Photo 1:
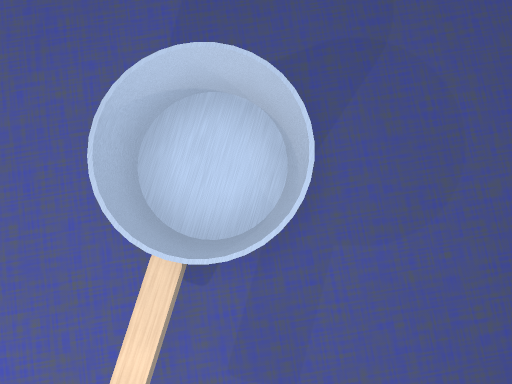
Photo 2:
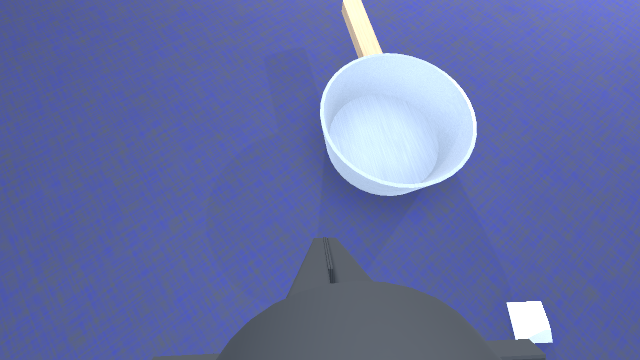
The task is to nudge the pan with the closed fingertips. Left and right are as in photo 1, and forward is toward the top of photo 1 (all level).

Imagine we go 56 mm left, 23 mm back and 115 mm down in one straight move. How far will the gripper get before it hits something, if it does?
About 118 mm
